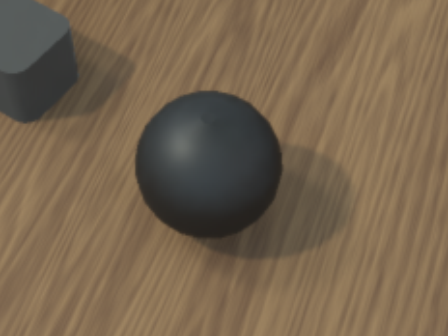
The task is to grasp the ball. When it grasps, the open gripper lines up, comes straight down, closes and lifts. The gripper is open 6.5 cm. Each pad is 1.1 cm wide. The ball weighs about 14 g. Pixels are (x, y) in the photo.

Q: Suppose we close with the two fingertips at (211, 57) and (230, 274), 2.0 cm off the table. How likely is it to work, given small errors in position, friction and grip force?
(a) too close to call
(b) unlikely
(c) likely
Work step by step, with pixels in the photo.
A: Way in: clear.
The fingers overlap it by 1.5 cm from their tips.
Width at the pads: 3.4 cm
Once gripped, the pads press on it about 10° from head-on.
Weight: about 14 g
Center of mass: (208, 164), 0.3 cm horizontally from the middle of where it's gripped
The pads can hold that.
Answer: c
